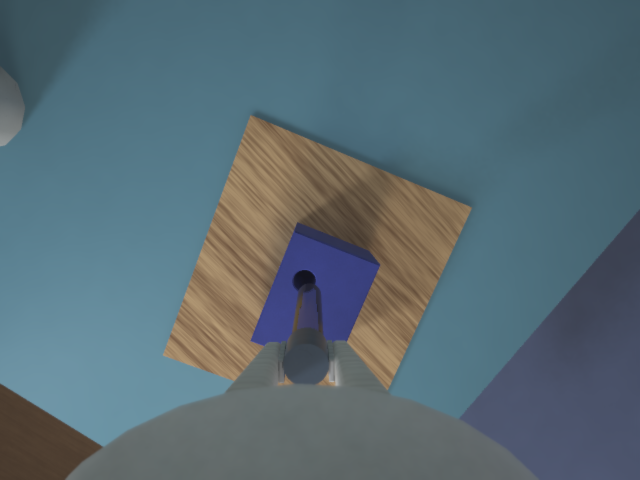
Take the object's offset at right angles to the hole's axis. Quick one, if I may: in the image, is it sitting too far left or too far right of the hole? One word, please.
right

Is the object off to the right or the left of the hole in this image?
The right

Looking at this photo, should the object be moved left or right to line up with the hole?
It should be moved left.
